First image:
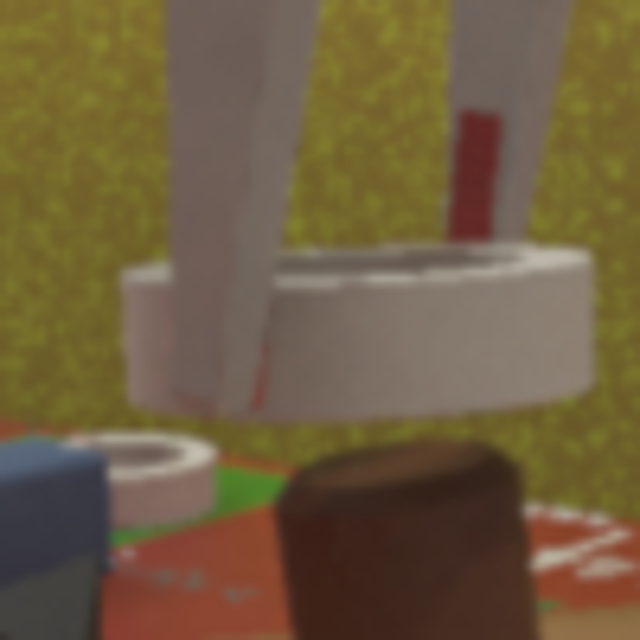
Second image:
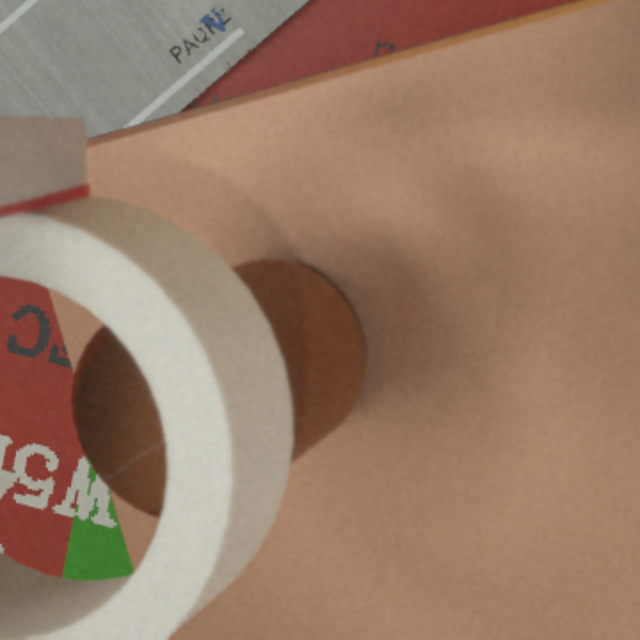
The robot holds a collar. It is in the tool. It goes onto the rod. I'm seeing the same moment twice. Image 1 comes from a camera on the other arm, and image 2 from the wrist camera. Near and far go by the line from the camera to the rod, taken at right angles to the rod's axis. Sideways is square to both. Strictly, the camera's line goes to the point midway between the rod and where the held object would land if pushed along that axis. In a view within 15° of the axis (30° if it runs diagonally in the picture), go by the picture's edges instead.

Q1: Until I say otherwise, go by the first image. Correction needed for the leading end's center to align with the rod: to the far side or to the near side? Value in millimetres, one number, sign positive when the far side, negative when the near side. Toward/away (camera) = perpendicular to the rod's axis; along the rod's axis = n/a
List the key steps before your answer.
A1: The first image: leading end at [360, 388], rod at [392, 461]
The second image: leading end at [79, 417], rod at [157, 421]
Let g be the gap along the axis, d the offset away from the first image's camera, and s the offset to the right in the first image
s ≈ -1.9 mm
In the first image it looks 6.8 mm out along the axis: 0.98 g + 0.19 d = 6.8
In the second image it looks -3.9 mm across the axis (down is positive): -1.0 d + 0.06 s = -3.9
Solving: g = 6.2 mm, d = 3.8 mm
Answer: -3.8
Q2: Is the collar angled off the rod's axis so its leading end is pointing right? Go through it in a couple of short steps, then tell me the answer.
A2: Leading end at [360, 388]
10 mm back along its center line: [356, 275]
If it were straight, that would be at [344, 277]
The difference has a component of 11.9 px right
At about 11.35 px/mm, that's 11.9 / 11.35 = 1.0 mm
Its back end leans asin(1.0 / 10) = 6° that way, so its leading end points left
Answer: no
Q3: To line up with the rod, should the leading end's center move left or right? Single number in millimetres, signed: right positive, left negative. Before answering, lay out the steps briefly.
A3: Leading end at [360, 388], rod at [392, 461]
Gap along the axis ≈ 6.2 mm
Pushed straight on, it lands at [370, 456]
Its miss has a component of 21.2 px left
Scale that way ≈ 11.34 px/mm
Offset = 21.2 / 11.34 = 1.9 mm
Answer: 1.9
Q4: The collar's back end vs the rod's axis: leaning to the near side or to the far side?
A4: far side
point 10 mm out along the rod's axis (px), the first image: [376, 349]
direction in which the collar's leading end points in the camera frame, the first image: [0.05, 0.99, 0.09]
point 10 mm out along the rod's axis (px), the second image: [84, 463]
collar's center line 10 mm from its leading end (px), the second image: [3, 453]
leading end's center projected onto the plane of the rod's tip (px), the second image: [125, 394]
